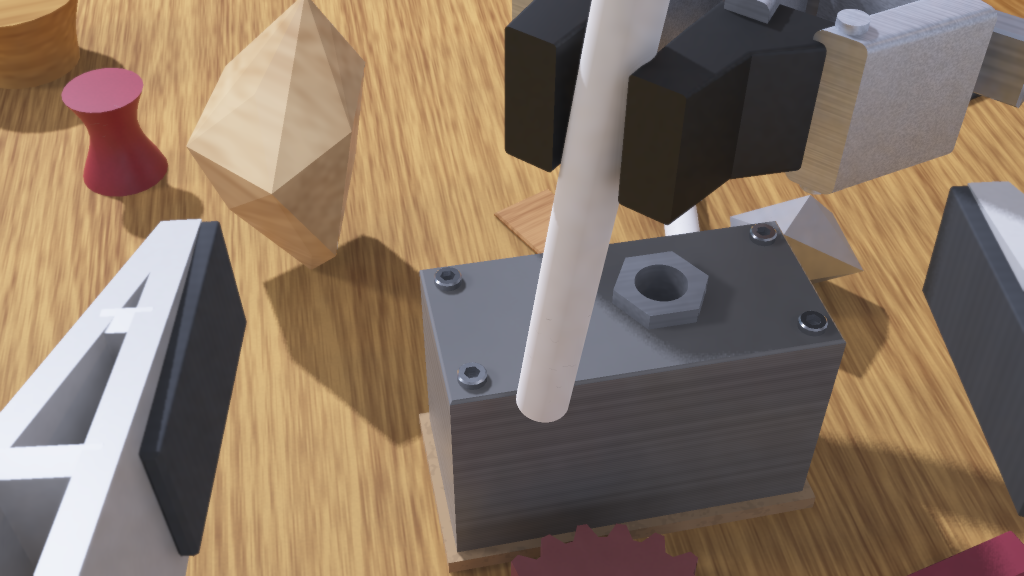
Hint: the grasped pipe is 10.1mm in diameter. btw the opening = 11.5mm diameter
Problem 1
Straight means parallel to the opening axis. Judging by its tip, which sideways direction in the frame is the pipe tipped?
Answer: Left
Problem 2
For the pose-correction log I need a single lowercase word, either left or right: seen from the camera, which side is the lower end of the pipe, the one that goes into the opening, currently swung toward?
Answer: left
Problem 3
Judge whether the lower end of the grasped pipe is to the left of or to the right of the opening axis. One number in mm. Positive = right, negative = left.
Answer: -22
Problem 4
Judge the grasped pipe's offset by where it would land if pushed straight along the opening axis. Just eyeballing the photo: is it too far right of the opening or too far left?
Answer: It's too far left.
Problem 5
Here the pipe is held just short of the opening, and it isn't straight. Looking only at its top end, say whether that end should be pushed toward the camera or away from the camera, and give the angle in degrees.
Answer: Away from the camera, 3.3°
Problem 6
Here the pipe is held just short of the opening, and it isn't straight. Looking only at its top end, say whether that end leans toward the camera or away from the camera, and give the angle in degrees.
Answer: Toward the camera, 3.3°
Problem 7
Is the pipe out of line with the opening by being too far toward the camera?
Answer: Yes
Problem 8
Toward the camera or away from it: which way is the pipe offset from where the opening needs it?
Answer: Toward
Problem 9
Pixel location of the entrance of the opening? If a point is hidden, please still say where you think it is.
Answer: (661, 282)
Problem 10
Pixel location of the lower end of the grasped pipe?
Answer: (542, 400)
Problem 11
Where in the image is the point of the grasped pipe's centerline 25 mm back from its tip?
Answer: (561, 315)
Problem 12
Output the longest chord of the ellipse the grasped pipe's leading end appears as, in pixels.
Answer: 53
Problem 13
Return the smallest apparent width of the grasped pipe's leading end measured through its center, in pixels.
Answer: 42
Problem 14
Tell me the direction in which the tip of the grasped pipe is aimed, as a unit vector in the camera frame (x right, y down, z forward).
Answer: [-0.11, 0.67, 0.74]
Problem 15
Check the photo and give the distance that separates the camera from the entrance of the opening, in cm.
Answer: 24.7 cm
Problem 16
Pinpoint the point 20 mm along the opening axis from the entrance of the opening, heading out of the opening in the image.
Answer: (670, 210)
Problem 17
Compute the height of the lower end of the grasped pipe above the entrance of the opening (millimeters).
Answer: 2
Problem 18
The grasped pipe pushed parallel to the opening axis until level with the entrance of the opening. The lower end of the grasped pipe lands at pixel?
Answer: (542, 407)
